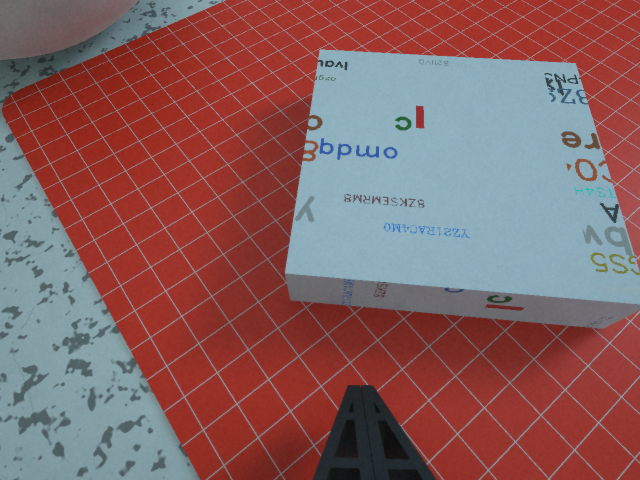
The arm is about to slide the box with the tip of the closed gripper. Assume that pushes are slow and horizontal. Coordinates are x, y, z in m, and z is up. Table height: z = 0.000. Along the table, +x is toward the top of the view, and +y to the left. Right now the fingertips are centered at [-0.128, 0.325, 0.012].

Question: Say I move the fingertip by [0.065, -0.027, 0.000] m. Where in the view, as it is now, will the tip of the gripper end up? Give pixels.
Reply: [423, 214]

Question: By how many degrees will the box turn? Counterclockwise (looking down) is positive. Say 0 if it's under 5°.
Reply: 0

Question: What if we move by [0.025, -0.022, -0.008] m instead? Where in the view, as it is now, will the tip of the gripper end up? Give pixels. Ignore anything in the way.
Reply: [417, 323]

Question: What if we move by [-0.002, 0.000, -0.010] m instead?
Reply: [358, 406]
